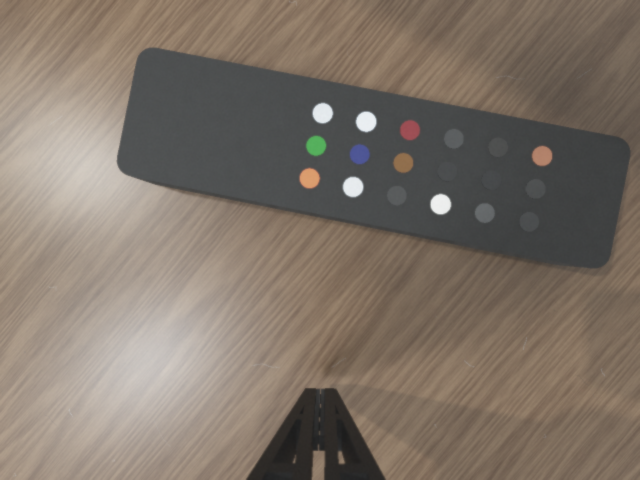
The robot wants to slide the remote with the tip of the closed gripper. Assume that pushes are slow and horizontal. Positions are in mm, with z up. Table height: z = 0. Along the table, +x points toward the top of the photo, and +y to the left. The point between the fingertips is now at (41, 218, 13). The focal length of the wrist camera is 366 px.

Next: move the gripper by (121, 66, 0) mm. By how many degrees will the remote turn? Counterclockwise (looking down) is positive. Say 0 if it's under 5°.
-20

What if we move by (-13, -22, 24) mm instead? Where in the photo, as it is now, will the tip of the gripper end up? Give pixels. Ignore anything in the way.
(390, 467)
